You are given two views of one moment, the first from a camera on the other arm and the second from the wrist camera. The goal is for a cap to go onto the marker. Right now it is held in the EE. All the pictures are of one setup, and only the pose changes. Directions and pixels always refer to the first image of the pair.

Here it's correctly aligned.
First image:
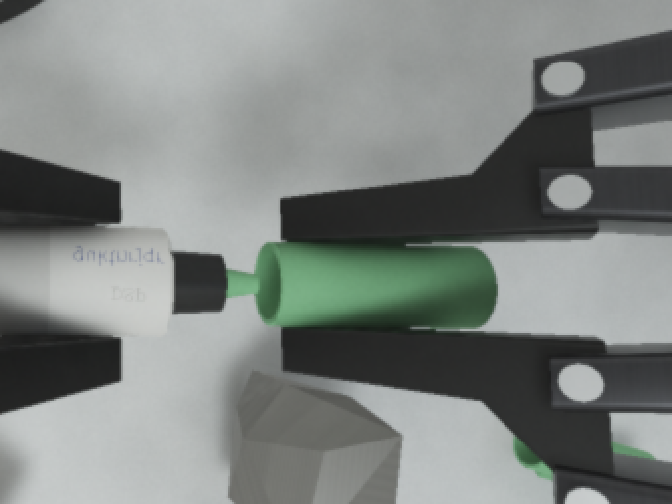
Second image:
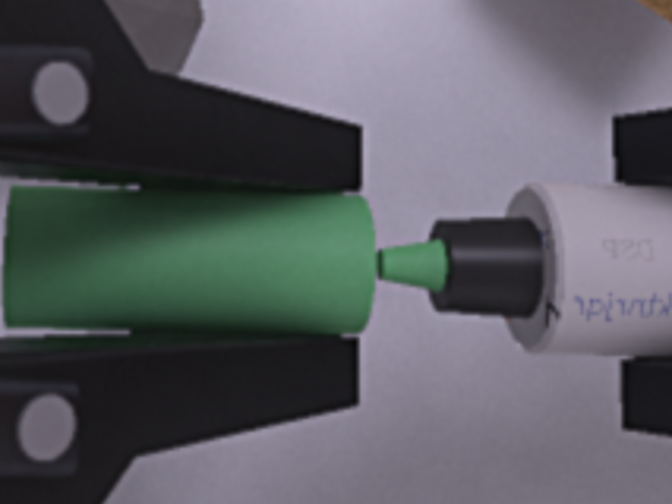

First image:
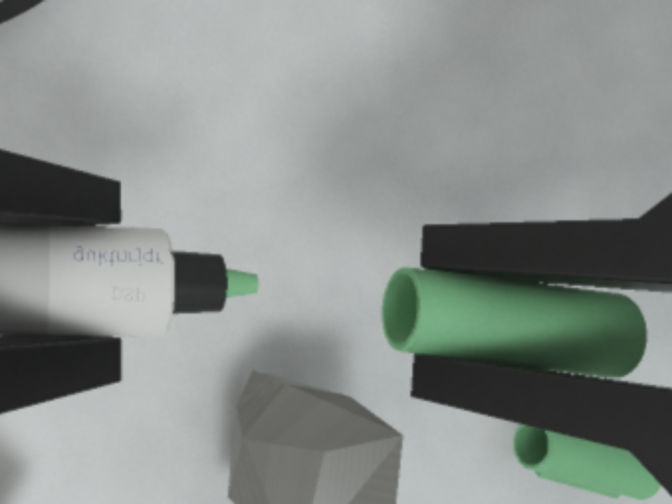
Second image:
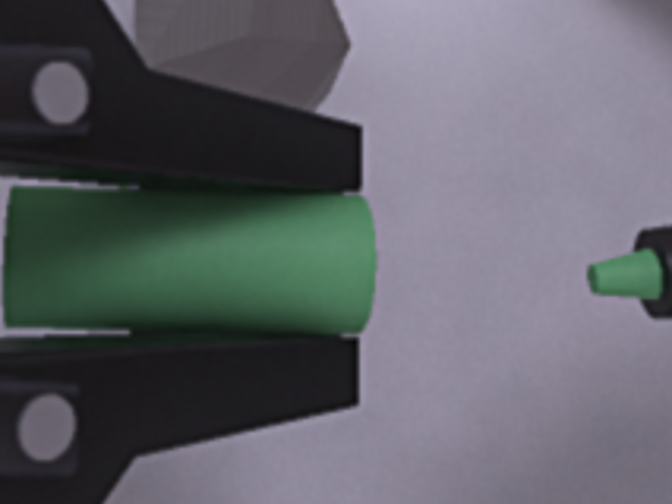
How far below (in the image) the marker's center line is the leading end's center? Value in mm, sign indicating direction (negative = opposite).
+3.7
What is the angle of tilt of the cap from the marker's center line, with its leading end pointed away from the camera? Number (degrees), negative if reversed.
+5

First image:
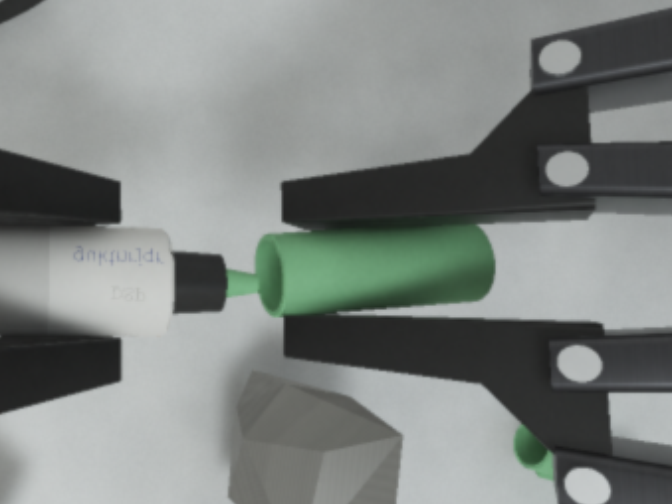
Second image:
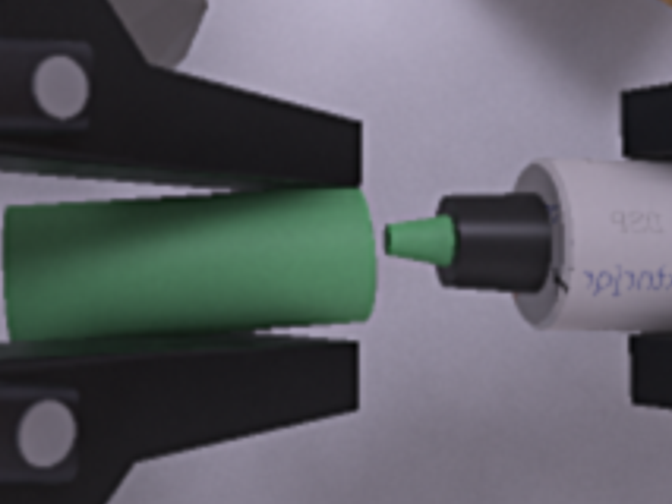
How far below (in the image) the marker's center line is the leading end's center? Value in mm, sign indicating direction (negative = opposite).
-1.4
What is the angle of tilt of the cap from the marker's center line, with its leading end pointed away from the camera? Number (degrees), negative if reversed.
0

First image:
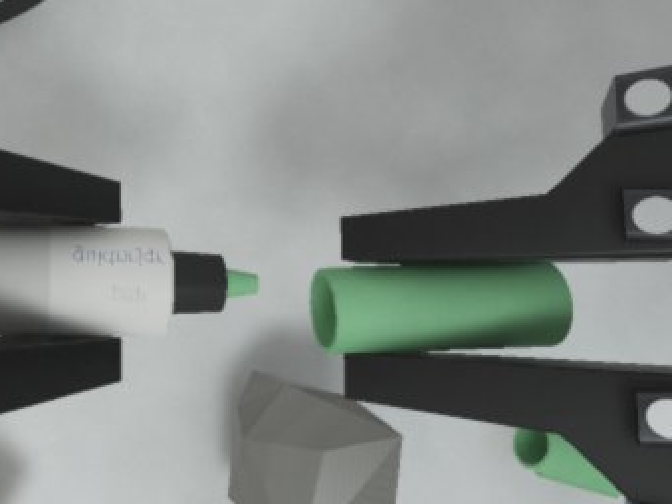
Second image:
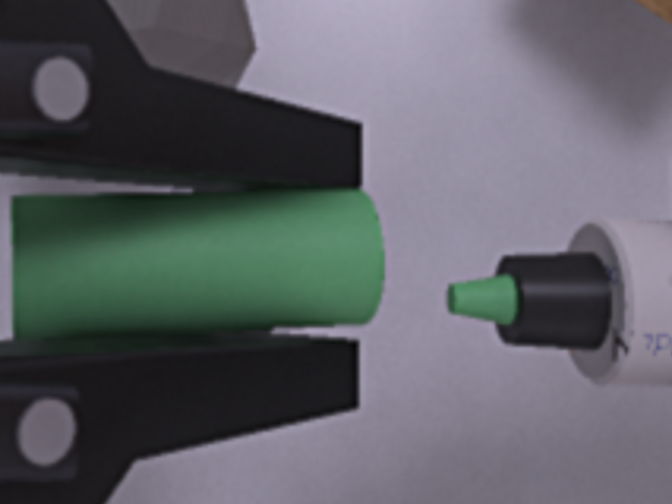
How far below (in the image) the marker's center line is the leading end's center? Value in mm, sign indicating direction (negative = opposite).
+4.3
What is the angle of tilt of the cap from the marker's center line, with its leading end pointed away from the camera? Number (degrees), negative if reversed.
+6
